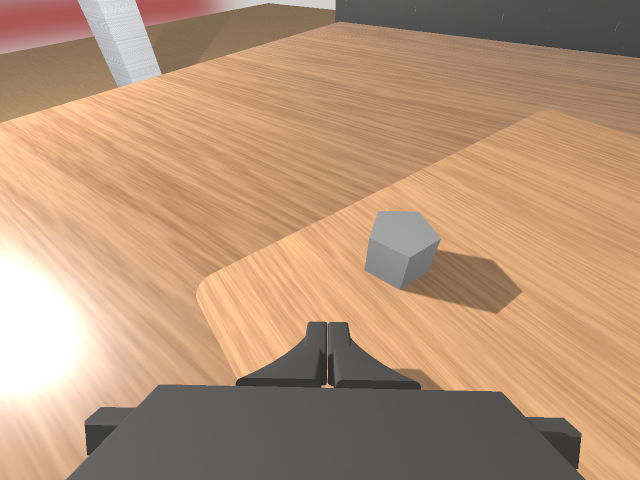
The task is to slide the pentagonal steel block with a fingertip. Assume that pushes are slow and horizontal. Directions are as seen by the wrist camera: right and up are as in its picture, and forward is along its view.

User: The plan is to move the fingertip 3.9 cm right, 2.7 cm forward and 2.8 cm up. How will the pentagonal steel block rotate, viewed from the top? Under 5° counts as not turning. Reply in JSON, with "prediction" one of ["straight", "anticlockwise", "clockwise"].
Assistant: {"prediction": "anticlockwise"}

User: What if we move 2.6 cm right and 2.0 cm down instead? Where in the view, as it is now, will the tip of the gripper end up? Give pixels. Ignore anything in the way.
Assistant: (389, 382)

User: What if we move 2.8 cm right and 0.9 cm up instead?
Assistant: (392, 313)

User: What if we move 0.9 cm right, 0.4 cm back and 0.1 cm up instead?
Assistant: (350, 335)
